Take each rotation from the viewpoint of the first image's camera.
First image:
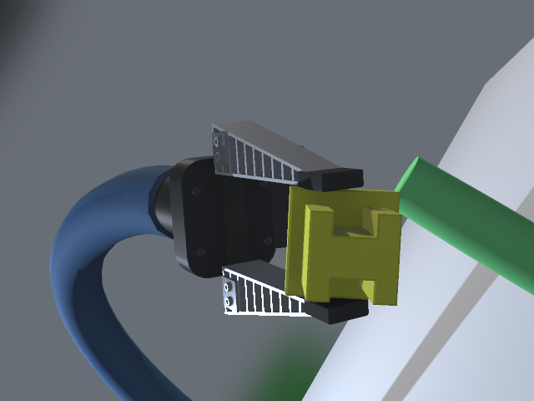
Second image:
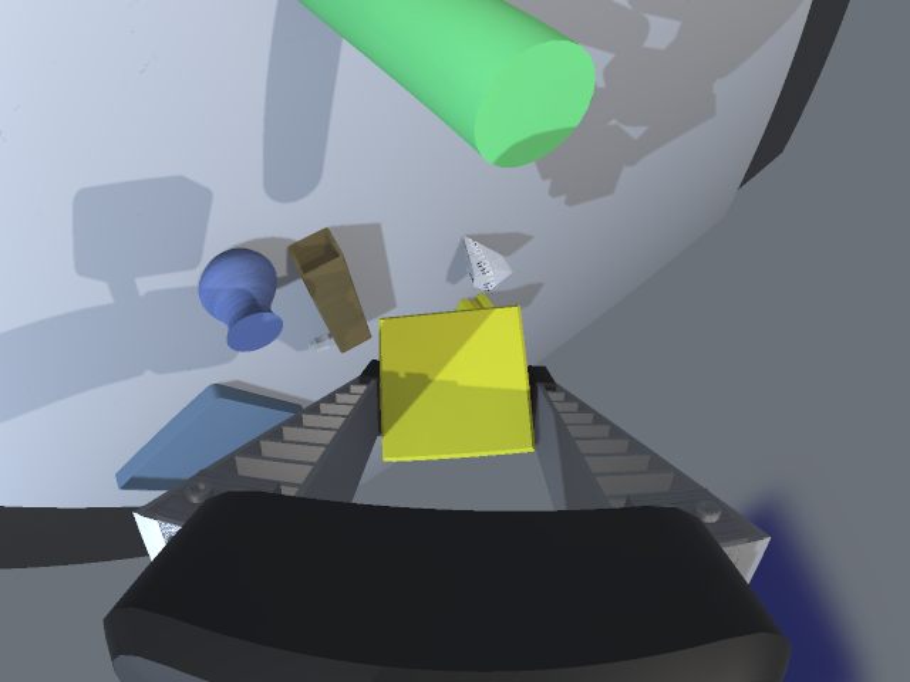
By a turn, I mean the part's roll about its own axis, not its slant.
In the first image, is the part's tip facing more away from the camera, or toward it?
Toward
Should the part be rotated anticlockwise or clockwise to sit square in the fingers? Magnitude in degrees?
Anticlockwise, 6°
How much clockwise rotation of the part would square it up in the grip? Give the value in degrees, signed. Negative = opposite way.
-6
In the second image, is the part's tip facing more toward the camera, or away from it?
Away
